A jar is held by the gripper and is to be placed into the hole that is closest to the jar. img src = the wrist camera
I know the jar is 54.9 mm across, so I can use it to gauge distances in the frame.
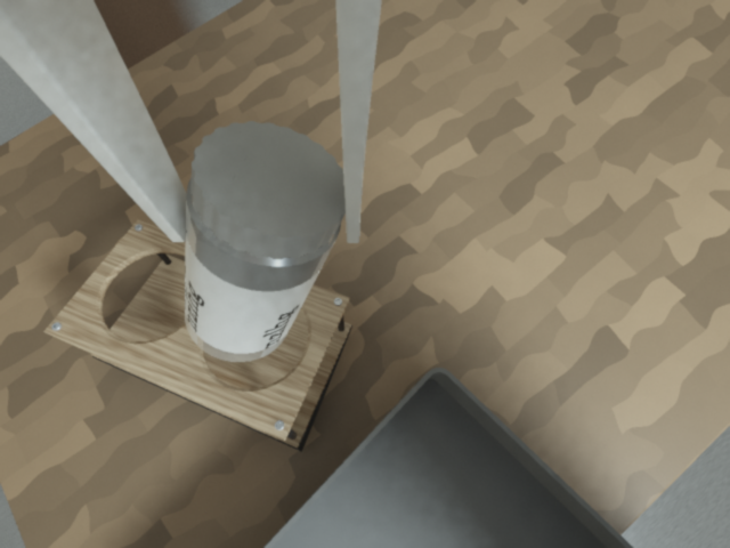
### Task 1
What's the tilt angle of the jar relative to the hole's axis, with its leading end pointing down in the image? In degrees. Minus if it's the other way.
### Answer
5

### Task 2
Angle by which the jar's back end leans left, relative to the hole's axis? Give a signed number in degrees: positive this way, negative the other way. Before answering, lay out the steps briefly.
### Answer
Leading end at (240, 314)
50 mm back along its center line: (253, 265)
If it were straight, that would be at (208, 269)
The difference has a component of 40.7 px right
At about 2.28 px/mm, that's 40.7 / 2.28 = 17.9 mm
Its back end leans asin(17.9 / 50) = 21° that way, so its leading end points left
Answer: -21

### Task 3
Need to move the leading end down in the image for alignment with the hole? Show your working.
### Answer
Leading end at (240, 314), hole at (255, 334)
Gap along the axis ≈ 23.3 mm
Pushed straight in, it lands at (250, 330)
Its miss has a component of 4.4 px up in the image
Scale that way ≈ 1.61 px/mm
Offset = 4.4 / 1.61 = 2.7 mm
Answer: yes
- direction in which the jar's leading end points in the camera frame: [-0.36, 0.52, 0.77]
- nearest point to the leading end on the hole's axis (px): (244, 319)
